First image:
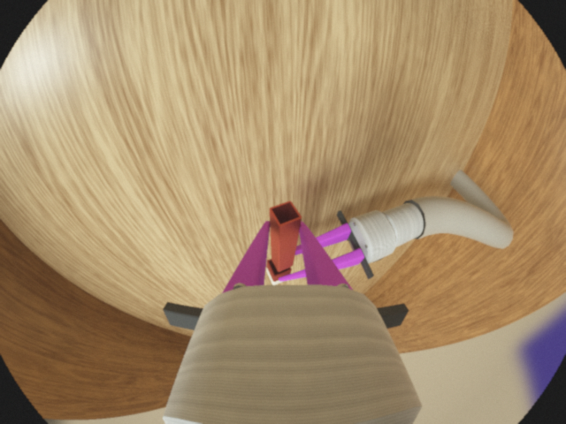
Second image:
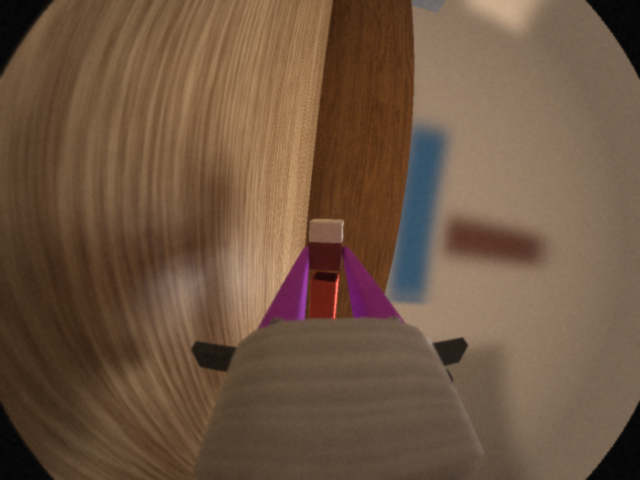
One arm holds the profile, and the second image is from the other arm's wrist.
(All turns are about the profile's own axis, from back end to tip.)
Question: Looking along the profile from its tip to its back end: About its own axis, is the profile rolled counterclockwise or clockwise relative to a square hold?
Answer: clockwise
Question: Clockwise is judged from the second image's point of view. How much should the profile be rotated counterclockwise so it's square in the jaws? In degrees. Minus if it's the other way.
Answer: 27
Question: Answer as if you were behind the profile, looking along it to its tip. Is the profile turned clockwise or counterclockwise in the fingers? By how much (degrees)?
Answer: counterclockwise, 27 deg
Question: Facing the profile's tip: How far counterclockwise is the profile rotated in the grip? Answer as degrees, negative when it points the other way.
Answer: -27
